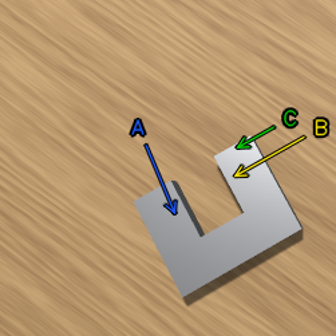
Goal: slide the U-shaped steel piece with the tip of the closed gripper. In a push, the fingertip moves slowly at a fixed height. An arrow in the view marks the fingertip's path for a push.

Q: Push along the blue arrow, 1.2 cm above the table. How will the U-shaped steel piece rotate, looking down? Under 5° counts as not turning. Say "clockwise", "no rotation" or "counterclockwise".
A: counterclockwise
